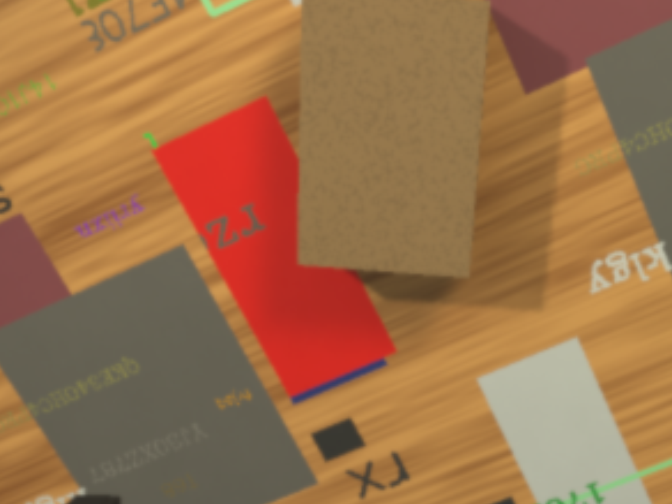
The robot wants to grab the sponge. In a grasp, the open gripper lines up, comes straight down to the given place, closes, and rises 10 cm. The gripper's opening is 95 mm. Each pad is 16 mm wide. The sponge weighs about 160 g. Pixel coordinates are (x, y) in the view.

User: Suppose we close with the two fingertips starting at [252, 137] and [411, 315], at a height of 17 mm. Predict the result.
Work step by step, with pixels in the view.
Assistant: Way in: clear.
The fingers overlap it by 13 mm from their tips.
They meet a corner or a slope.
That's too steep for friction to hold.
Answer: It slips out as the fingers close.
